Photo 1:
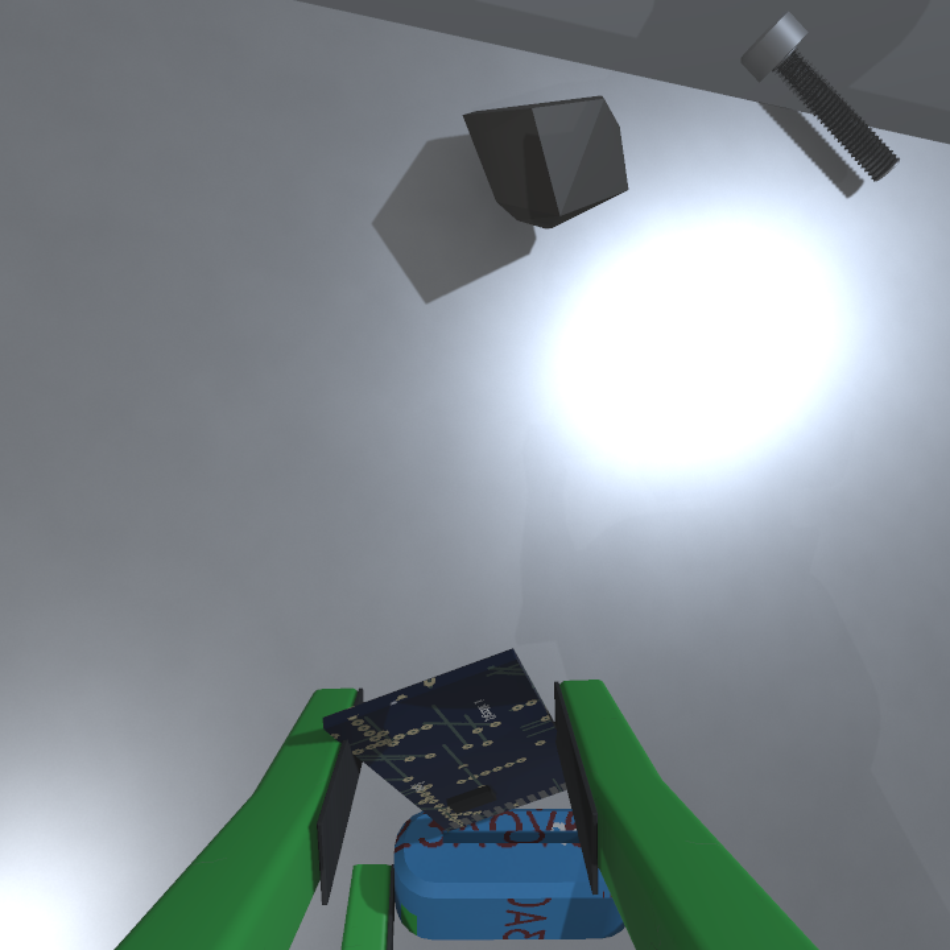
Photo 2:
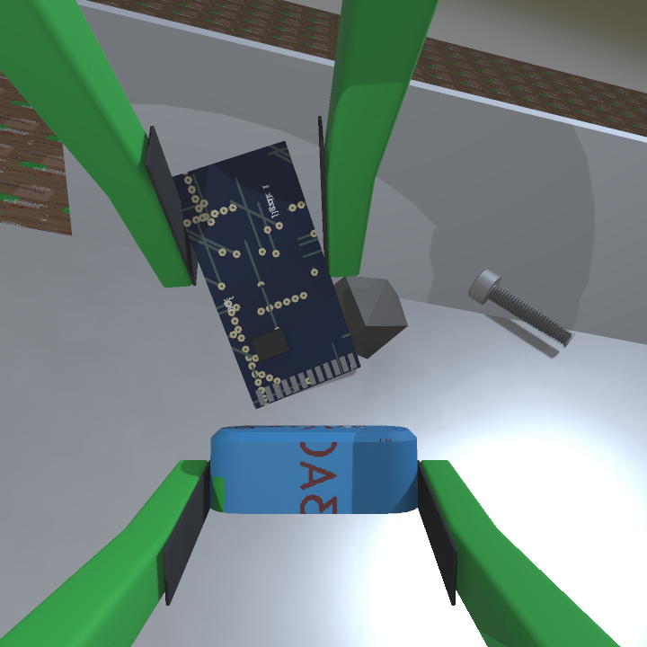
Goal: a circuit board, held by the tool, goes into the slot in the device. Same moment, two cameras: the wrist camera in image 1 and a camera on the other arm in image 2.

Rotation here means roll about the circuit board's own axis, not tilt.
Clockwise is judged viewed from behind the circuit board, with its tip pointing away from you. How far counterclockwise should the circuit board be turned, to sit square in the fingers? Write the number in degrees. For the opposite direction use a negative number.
-12.2
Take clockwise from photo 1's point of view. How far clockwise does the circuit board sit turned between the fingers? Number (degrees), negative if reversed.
-12.2
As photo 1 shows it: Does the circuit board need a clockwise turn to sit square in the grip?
Yes
